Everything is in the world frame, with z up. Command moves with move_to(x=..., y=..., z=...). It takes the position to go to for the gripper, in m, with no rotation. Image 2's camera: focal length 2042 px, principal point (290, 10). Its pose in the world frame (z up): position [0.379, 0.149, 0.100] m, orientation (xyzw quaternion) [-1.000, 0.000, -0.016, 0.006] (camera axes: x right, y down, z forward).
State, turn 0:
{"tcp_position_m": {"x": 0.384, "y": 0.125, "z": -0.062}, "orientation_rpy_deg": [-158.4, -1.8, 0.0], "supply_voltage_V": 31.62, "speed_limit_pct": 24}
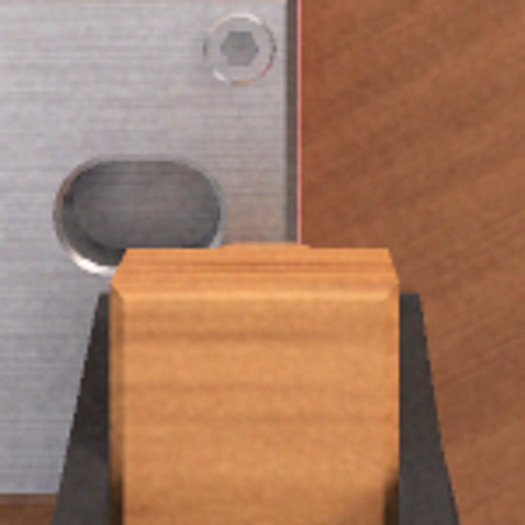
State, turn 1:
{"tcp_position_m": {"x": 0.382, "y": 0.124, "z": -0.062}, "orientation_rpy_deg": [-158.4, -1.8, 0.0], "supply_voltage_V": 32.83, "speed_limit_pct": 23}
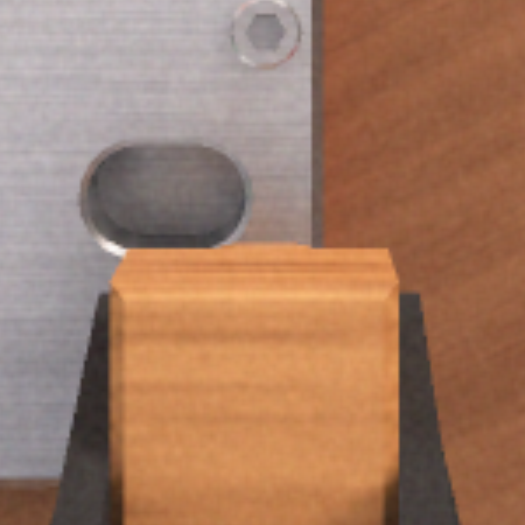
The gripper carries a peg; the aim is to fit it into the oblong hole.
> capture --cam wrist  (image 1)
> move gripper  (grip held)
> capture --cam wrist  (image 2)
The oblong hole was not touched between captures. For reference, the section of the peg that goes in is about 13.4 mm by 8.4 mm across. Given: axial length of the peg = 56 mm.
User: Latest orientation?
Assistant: [-158.4, -1.8, 0.0]
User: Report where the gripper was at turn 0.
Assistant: {"x": 0.384, "y": 0.125, "z": -0.062}
